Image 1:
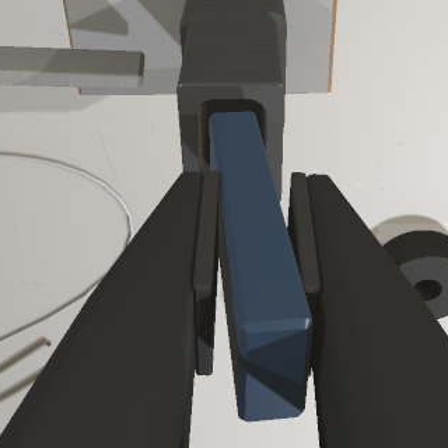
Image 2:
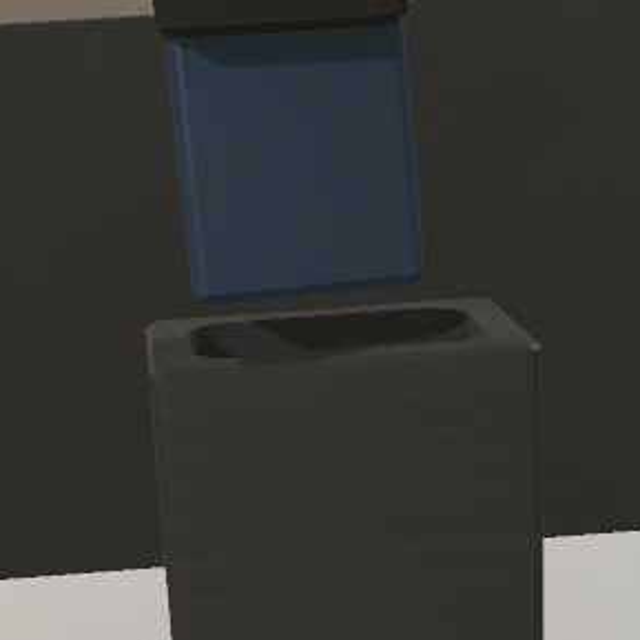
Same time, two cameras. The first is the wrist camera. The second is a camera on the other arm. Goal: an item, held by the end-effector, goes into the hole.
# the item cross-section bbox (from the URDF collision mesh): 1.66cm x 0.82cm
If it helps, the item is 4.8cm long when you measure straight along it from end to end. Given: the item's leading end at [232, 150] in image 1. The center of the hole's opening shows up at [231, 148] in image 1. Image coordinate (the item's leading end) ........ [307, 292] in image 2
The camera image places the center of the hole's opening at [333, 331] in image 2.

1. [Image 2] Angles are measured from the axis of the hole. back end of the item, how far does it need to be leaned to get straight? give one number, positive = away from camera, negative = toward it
-7°

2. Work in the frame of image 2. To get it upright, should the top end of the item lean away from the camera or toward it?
toward

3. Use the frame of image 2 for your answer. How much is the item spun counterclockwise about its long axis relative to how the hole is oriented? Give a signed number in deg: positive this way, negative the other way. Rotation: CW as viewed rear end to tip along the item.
-2
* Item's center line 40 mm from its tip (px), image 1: [264, 323]
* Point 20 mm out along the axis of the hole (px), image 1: [229, 220]
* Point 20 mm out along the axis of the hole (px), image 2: [319, 48]
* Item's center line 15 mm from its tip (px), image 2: [286, 80]
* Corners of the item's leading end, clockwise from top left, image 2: [204, 300], [404, 279], [415, 283], [205, 306]
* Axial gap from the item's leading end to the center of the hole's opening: 3.0 mm
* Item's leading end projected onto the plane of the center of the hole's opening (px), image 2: [309, 333]
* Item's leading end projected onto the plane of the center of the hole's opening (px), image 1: [232, 140]

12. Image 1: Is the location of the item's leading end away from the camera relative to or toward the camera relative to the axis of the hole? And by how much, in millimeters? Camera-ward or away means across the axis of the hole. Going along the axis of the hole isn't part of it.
Toward, 1.7 mm

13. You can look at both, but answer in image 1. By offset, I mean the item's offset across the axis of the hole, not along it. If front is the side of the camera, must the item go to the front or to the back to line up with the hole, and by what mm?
To the back, 1.7 mm.
